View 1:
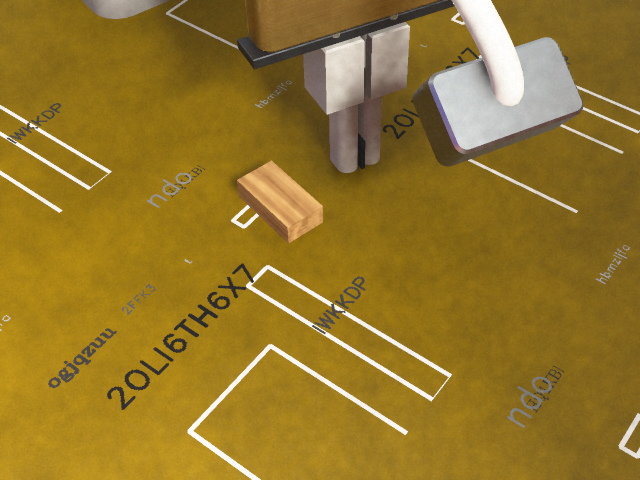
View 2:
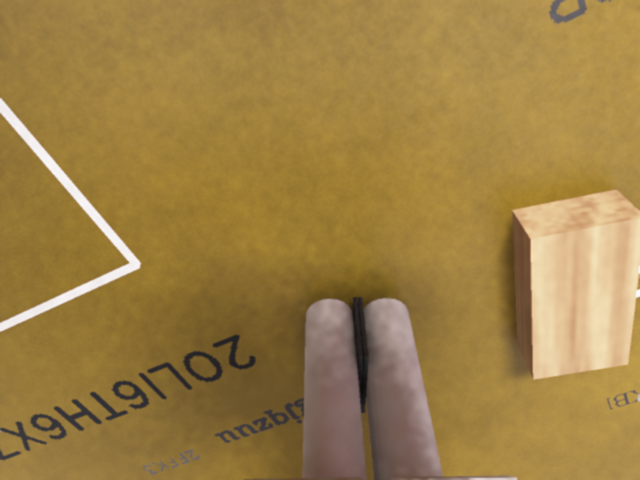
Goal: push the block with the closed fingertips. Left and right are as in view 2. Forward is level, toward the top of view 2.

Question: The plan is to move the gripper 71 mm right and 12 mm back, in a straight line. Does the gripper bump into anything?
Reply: Yes

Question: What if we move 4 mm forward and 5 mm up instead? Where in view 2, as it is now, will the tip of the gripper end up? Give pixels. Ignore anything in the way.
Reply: (358, 324)
